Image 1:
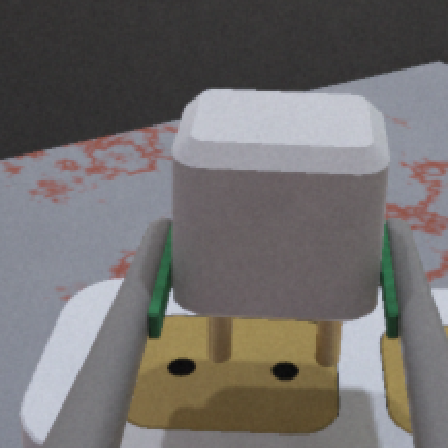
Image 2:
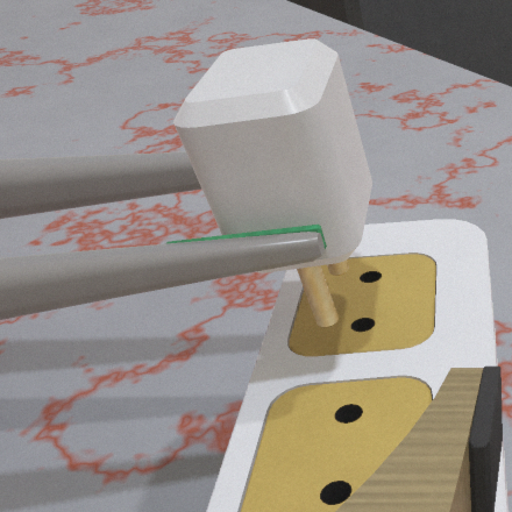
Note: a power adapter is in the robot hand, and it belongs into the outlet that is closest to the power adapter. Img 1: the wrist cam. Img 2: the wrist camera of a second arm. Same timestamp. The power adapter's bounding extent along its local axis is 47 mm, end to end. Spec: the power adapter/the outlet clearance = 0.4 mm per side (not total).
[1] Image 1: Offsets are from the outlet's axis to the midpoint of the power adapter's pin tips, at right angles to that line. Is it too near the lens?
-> Yes

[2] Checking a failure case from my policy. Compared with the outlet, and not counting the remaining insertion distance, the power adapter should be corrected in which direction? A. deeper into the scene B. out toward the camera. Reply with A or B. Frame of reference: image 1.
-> A

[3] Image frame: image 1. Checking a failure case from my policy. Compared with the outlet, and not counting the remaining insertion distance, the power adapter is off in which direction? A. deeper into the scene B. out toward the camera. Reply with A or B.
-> B

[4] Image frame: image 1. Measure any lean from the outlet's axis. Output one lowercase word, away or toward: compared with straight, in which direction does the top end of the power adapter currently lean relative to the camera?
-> toward

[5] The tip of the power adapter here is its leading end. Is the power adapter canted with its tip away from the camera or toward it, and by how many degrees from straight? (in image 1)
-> Tip away from the camera, 4°

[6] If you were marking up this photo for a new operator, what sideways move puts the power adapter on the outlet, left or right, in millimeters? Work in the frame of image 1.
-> Left, 7.1 mm

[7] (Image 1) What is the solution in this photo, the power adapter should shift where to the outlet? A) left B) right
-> A
